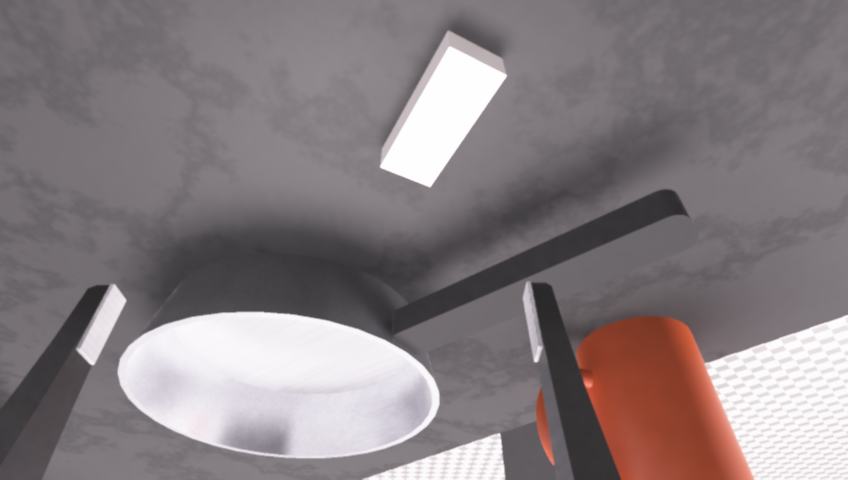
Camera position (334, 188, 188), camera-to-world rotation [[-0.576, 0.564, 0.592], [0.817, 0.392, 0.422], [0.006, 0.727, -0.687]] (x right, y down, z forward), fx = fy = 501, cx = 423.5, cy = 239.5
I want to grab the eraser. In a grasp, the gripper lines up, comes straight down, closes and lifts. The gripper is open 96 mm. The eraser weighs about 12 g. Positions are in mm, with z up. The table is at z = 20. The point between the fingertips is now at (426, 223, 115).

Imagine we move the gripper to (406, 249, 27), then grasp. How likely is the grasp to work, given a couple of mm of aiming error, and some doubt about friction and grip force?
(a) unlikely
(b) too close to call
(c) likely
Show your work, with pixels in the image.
Open fingertips: (311, 93) and (580, 91)
Their height above the table: 7 mm
Way in: clear.
The fingers overlap it by 5 mm from their tips.
Width at the pads: 26 mm
Once gripped, the pads press on it about 20° from head-on.
Weight: about 12 g
Center of mass: (438, 115), 12 mm horizontally from the middle of where it's gripped
The pads can hold that.
Answer: c

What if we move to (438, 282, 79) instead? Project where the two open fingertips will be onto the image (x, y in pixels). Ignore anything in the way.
(334, 286) and (607, 285)

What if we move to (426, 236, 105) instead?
(189, 277) and (554, 275)

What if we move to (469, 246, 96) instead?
(190, 336) and (476, 334)

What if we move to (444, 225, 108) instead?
(125, 305) and (479, 303)

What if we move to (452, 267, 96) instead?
(271, 330) and (559, 328)

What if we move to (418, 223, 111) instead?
(135, 261) and (546, 258)
